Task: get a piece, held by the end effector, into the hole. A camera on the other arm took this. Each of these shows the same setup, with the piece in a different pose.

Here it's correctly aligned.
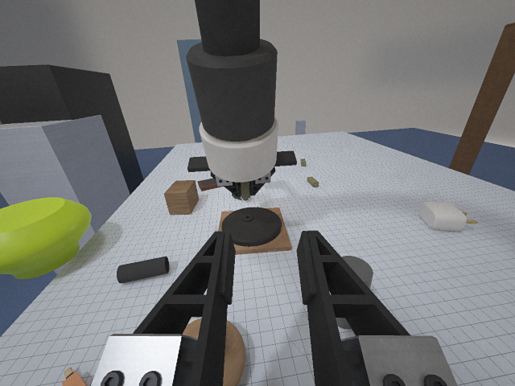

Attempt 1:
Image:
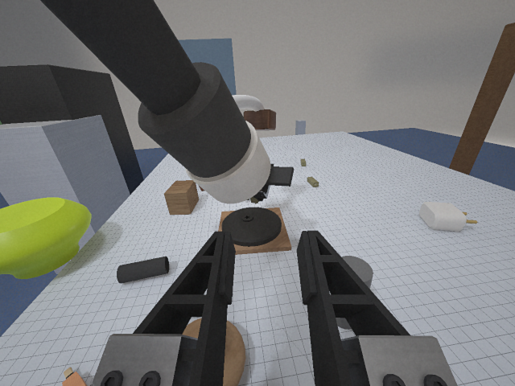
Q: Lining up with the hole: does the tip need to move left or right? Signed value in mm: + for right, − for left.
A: -13

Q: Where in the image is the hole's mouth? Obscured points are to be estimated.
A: [247, 217]

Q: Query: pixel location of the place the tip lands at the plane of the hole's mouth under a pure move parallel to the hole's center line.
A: [257, 216]

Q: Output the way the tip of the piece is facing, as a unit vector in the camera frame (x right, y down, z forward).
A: [0.23, 0.75, 0.62]
